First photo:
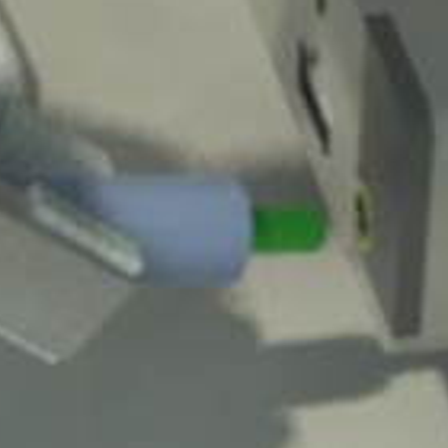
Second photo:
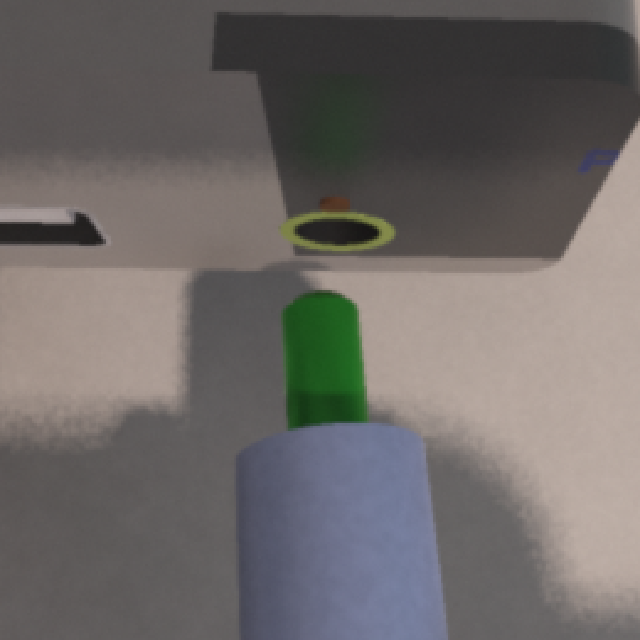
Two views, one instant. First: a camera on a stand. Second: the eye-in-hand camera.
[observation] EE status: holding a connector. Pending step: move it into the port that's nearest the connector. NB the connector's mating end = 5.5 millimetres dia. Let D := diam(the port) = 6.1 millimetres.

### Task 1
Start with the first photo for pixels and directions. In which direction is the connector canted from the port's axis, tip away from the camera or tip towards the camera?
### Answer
Away

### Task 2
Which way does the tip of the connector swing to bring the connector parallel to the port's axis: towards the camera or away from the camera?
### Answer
Towards

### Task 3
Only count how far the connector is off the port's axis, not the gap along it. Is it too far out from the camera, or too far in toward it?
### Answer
Too far out from the camera, 2.3 mm.

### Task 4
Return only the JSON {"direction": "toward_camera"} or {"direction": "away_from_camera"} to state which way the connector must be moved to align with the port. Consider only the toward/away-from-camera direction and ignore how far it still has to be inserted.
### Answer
{"direction": "toward_camera"}

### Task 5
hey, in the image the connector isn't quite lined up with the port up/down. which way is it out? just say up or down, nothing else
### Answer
down

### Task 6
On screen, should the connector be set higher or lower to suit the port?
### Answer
higher

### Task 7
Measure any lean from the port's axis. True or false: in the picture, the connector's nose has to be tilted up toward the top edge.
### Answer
True
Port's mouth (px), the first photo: (361, 216)
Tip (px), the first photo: (320, 229)
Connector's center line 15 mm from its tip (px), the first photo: (199, 230)
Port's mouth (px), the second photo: (337, 231)
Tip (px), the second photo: (319, 302)
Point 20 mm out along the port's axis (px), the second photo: (328, 529)
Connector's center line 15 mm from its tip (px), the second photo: (335, 517)
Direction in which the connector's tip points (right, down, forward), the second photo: [-0.12, -0.85, 0.52]
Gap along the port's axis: 0.0045 m
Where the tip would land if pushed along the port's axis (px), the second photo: (321, 241)
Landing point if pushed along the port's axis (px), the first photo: (358, 226)
